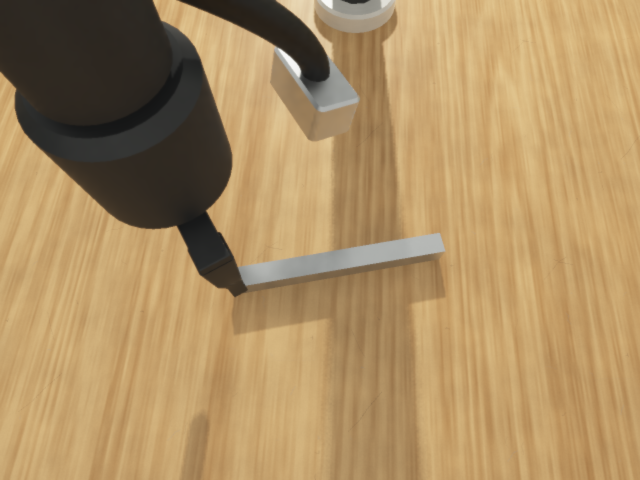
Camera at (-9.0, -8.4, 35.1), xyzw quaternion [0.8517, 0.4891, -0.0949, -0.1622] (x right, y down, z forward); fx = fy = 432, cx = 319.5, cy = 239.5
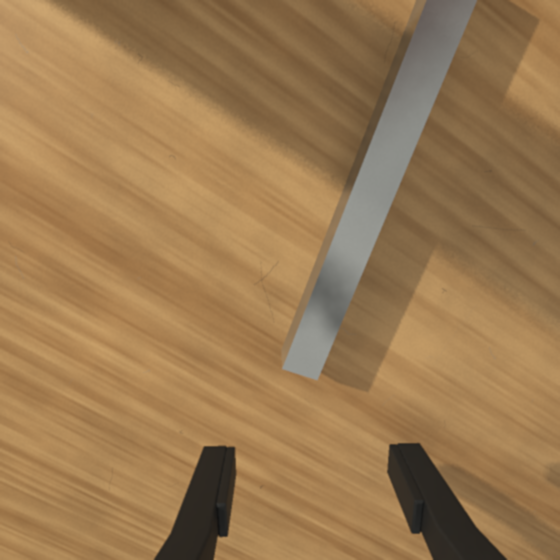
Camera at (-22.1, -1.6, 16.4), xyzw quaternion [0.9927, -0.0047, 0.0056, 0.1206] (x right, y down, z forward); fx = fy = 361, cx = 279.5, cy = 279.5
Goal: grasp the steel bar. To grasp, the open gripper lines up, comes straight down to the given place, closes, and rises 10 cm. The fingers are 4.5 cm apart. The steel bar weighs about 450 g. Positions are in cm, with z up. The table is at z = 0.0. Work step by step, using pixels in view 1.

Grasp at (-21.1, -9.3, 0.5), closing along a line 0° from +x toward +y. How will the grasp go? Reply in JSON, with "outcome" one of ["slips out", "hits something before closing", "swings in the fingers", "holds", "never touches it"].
Open fingertips: (226, 260) and (250, 305)
Their height above the table: 0.5 cm
Way in: clear.
The fingers overlap it by 1.5 cm from their tips.
Width at the pads: 1.8 cm
Once gripped, the pads press on it about 10° from head-on.
Weight: about 450 g
Center of mass: (339, 263), 8.4 cm horizontally from the middle of where it's gripped
That's more twist than the pads can resist.
Answer: {"outcome": "swings in the fingers"}
